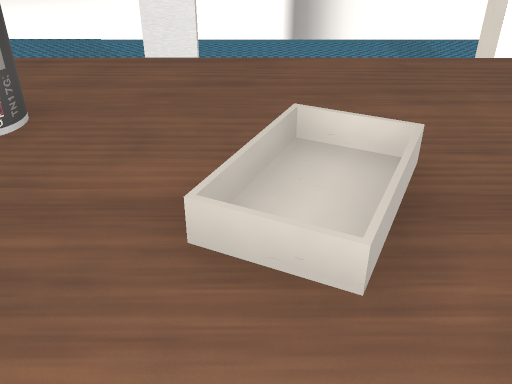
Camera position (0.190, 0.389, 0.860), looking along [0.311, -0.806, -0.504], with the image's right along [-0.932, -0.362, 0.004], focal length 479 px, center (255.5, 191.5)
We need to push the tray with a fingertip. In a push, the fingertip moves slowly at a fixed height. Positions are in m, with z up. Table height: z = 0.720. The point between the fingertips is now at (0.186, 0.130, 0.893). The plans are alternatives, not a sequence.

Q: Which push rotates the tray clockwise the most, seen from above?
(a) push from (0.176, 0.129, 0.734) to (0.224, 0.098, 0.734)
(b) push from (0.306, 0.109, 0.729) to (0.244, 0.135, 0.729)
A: (b)

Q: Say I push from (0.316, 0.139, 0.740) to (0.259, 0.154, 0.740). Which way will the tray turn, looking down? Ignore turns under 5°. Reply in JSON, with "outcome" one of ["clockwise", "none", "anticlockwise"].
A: {"outcome": "none"}

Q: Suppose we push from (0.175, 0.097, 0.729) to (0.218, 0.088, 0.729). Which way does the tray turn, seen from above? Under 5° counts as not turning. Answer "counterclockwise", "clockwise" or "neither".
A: counterclockwise

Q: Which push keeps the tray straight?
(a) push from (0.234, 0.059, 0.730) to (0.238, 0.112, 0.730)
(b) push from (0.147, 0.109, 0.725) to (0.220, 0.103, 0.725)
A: (a)

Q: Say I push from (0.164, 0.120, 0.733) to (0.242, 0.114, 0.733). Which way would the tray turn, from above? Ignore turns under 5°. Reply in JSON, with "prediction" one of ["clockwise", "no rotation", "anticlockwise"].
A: {"prediction": "anticlockwise"}

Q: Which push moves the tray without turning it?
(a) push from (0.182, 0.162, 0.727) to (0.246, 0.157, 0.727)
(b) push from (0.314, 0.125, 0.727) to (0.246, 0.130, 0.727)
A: (a)

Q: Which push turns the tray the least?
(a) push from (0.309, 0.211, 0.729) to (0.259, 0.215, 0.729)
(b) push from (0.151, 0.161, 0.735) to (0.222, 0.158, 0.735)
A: (b)

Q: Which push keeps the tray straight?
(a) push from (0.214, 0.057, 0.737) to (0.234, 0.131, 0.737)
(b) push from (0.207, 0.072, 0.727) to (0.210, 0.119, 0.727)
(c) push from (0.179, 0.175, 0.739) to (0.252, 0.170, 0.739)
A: (a)

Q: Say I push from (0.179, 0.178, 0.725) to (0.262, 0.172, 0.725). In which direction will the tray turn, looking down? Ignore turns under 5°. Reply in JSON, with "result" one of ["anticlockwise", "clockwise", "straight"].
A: {"result": "clockwise"}

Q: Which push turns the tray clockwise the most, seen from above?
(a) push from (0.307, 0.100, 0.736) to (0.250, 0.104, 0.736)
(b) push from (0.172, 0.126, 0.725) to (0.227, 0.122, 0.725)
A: (a)
